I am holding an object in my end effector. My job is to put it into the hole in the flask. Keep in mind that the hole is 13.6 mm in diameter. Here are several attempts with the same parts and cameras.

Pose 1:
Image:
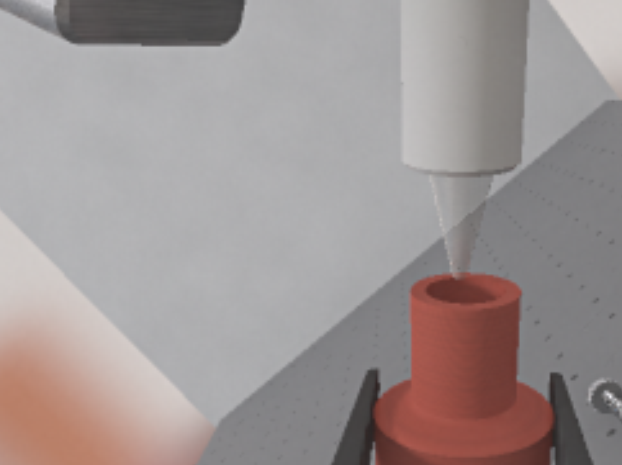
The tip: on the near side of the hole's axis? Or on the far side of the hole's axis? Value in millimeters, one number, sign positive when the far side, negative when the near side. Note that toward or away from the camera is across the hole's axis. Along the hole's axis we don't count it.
3

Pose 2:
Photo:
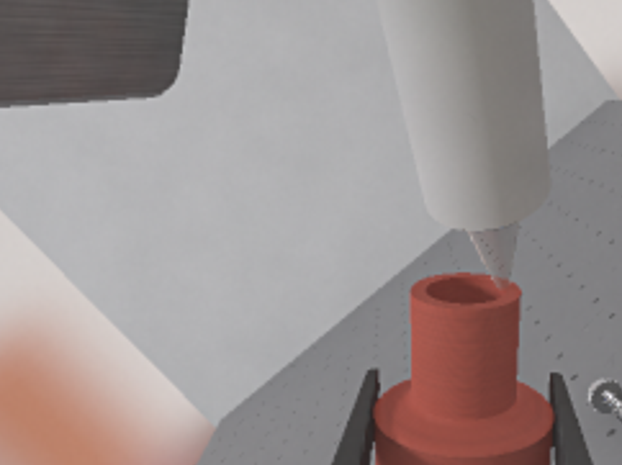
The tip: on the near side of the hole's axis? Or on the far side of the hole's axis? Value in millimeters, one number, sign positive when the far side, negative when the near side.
1

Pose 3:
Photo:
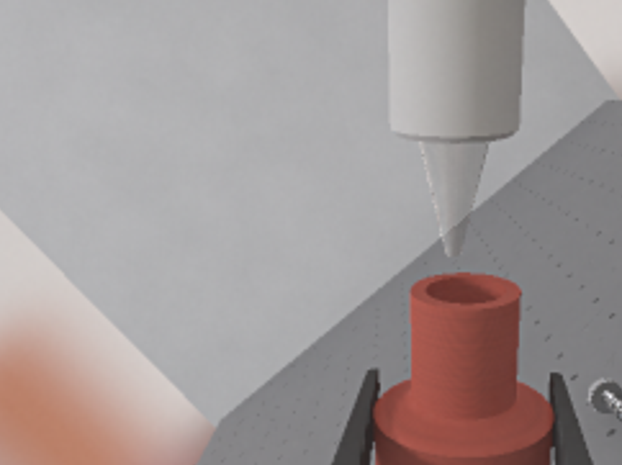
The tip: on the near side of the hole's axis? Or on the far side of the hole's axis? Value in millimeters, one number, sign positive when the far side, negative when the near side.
-6

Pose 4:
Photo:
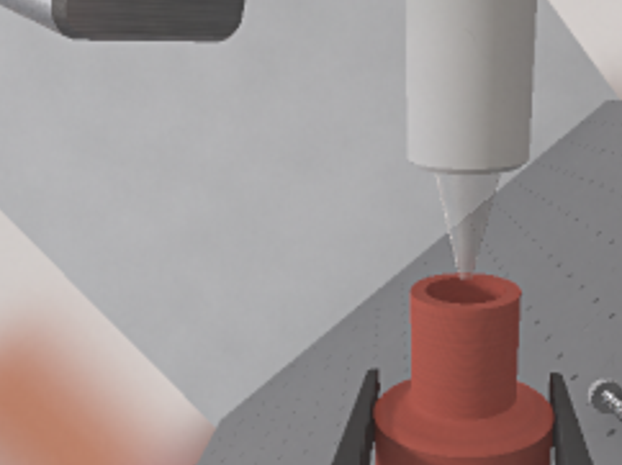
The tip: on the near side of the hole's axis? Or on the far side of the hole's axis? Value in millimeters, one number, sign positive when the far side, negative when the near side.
0

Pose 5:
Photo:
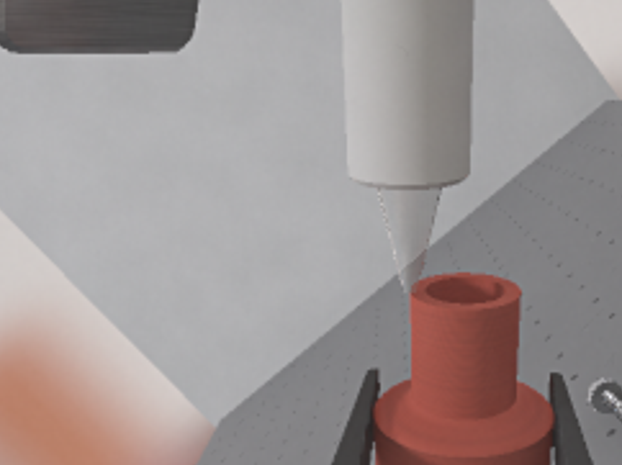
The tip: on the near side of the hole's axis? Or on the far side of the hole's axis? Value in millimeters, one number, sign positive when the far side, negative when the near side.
-2
